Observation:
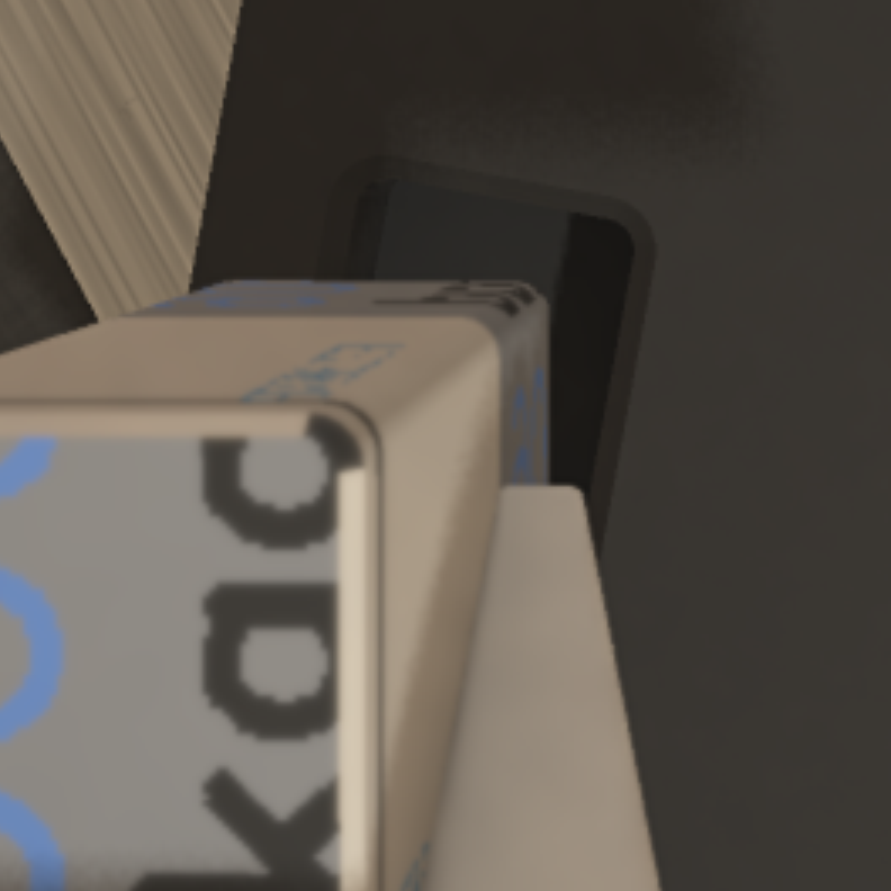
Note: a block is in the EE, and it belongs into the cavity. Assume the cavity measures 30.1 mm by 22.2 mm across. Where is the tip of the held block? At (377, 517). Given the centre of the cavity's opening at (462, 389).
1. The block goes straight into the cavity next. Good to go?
No. Roll the block 11° clockwise, as seen from its back end. Shift the block 0.8 mm to the left and 2.7 mm toward the top of the picture. Then slide it straight in.
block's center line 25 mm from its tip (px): (282, 609)
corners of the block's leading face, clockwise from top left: (216, 292), (538, 292), (538, 742), (217, 741)
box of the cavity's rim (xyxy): [287, 173, 637, 604]
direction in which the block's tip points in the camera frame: [0.00, -0.01, 1.00]
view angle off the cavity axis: 11°
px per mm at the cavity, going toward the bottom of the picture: 12.8

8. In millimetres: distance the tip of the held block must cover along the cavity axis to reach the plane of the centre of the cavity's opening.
Unclear when looking along the axis: probably 25 to 45 mm. A side view would settle it.
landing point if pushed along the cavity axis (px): (473, 424)
